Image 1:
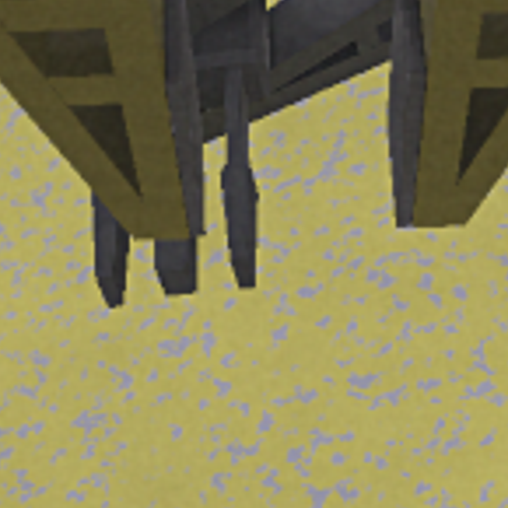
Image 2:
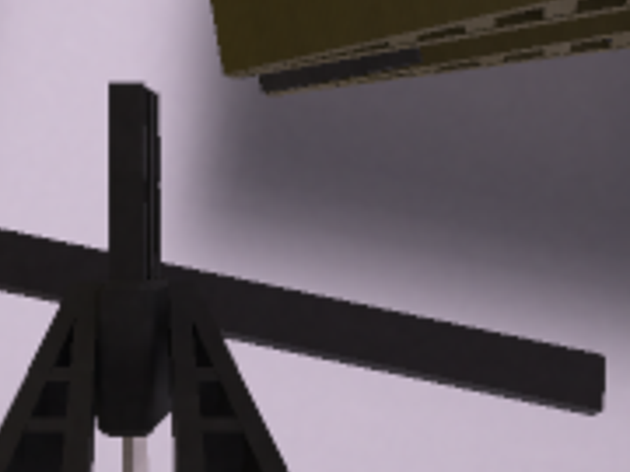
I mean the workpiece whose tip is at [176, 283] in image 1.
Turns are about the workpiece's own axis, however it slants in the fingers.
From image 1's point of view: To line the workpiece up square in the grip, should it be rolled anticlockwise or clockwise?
anticlockwise
